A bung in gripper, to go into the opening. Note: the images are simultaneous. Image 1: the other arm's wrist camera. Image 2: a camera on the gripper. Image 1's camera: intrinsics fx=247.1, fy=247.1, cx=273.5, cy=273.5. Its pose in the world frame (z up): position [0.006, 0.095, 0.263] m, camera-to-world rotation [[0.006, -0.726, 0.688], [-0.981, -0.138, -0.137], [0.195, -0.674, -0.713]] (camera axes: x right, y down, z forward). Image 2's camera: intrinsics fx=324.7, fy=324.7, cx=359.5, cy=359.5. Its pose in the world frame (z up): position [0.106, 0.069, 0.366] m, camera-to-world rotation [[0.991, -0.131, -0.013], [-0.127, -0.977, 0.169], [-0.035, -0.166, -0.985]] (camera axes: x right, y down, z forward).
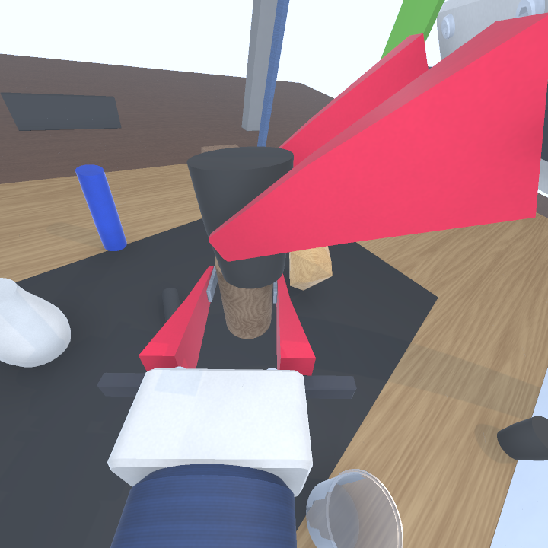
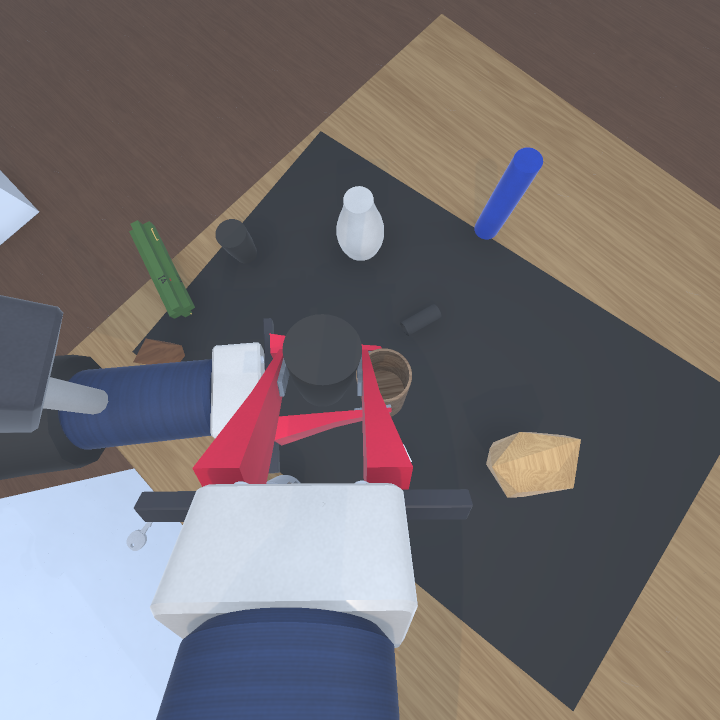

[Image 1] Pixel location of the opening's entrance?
[244, 258]
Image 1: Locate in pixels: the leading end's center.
[253, 269]
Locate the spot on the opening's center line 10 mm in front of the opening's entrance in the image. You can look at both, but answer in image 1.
[243, 245]
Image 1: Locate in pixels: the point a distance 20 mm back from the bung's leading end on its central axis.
[248, 226]
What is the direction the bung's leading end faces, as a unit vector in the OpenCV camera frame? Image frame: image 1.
[0.04, 0.80, 0.60]
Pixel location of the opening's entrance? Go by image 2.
[383, 374]
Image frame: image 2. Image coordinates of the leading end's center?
[322, 383]
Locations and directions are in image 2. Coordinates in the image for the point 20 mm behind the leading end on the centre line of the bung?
[322, 369]
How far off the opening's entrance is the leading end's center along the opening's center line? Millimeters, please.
27.5 mm
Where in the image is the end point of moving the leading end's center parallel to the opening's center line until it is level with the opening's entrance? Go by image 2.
[329, 394]
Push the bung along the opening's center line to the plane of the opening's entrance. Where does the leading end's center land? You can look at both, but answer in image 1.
[254, 306]
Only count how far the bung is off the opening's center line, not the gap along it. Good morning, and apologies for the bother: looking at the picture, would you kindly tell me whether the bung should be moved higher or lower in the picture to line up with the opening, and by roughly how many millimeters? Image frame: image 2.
Higher, by 12.7 mm
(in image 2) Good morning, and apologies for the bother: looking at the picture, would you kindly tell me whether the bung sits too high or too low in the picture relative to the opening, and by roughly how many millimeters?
Too low, by 12.7 mm
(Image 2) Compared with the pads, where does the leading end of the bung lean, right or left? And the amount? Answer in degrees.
5° left
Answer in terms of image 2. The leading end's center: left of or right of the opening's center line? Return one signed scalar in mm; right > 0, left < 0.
-34.7
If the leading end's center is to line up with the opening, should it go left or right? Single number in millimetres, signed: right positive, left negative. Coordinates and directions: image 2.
34.7
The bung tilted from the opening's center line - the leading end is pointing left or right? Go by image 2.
Left
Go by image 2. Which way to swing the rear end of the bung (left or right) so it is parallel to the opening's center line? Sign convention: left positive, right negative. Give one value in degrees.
9
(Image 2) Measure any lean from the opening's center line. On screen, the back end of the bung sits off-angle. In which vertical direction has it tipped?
Up
